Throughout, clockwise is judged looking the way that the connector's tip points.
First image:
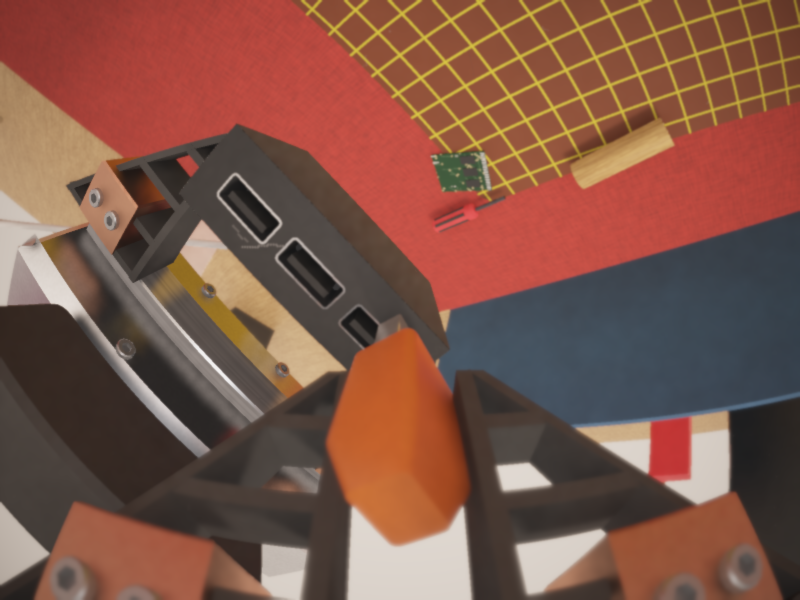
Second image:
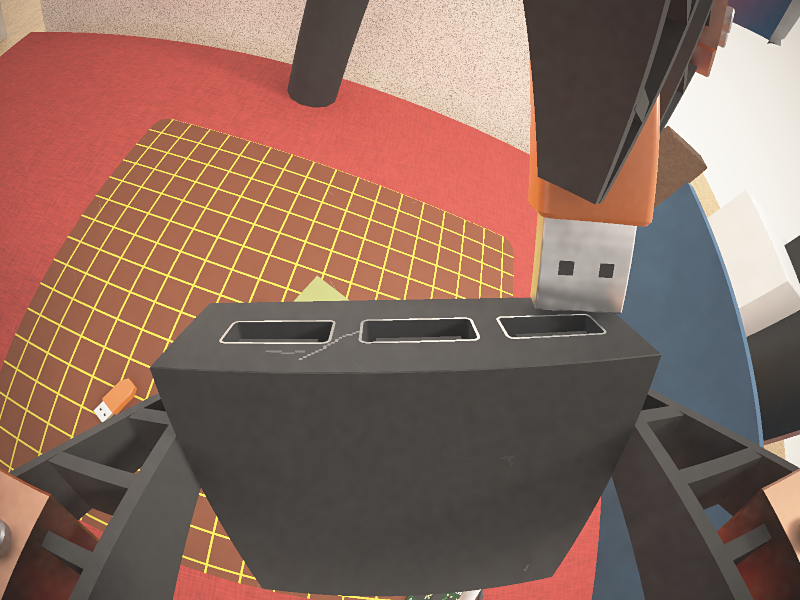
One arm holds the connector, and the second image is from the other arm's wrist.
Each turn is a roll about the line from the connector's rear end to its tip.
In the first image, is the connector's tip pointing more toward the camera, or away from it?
Away

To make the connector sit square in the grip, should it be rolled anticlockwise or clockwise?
Clockwise
